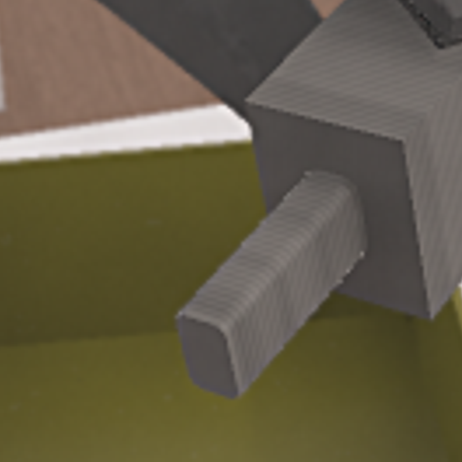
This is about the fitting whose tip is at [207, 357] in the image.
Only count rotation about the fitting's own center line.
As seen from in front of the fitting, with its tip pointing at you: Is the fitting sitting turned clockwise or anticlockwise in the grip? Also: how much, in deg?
19° anticlockwise
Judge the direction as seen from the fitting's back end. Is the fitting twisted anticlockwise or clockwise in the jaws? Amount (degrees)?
19° clockwise
